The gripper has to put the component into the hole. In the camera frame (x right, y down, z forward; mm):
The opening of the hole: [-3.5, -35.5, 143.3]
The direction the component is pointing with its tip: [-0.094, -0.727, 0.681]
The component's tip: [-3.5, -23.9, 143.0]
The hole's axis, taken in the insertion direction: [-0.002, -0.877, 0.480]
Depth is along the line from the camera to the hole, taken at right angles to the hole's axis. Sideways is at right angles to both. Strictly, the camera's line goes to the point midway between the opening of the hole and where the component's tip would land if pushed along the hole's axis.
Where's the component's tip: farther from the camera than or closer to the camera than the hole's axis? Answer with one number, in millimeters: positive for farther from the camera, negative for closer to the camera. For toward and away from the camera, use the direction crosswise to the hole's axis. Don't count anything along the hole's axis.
5.3
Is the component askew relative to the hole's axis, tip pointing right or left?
left
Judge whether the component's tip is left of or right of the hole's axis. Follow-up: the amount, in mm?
0.1 mm right
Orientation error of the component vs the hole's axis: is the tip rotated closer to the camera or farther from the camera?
farther
